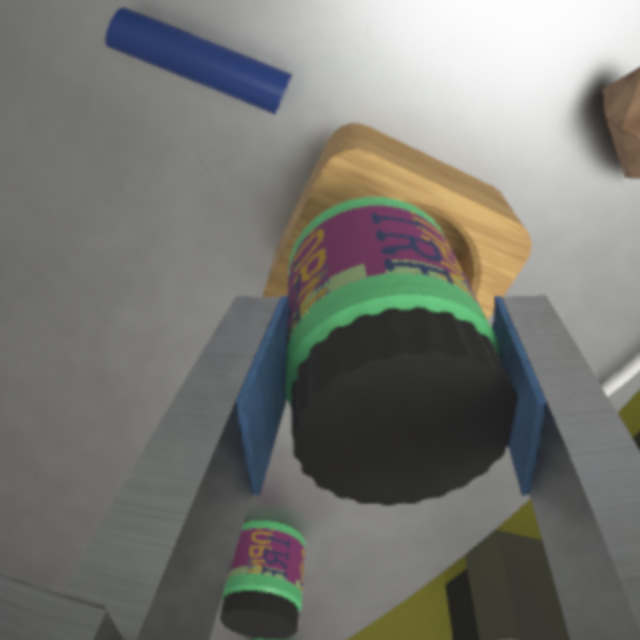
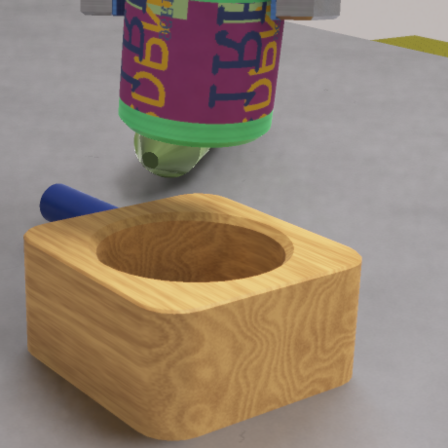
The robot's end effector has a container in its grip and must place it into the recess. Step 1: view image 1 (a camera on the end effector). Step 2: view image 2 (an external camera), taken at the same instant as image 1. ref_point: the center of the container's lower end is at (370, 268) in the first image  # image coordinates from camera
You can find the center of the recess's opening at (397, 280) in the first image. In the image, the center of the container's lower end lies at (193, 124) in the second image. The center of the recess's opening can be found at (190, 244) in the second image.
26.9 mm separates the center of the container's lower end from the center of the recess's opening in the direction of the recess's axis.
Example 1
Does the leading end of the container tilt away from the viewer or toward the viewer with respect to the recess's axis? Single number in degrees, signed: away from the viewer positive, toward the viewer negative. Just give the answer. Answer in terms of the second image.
4.1
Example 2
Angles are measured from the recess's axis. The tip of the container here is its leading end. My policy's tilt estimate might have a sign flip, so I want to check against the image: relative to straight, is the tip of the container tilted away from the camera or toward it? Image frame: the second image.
The tip is tilted away from the camera.
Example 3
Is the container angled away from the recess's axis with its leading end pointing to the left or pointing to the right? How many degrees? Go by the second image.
left, 3.8°
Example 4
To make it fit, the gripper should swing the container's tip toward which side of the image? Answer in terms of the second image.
Right
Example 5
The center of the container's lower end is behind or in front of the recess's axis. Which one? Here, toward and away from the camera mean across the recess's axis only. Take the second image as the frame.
behind
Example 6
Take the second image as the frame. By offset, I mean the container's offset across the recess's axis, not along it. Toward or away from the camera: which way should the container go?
Toward the camera
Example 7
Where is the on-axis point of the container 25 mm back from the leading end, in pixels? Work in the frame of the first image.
(382, 325)
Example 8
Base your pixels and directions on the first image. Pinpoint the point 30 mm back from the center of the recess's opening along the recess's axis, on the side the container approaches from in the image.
(404, 335)
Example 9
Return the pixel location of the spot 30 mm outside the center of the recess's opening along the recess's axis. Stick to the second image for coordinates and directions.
(193, 132)
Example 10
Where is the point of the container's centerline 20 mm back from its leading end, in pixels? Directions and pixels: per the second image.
(200, 51)
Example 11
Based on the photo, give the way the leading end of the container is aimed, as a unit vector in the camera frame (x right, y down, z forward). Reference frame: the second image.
[-0.07, 0.90, 0.44]
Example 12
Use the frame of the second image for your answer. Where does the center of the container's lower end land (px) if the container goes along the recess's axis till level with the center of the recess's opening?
(191, 218)
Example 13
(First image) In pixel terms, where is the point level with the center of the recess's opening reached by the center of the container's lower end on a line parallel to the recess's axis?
(368, 225)
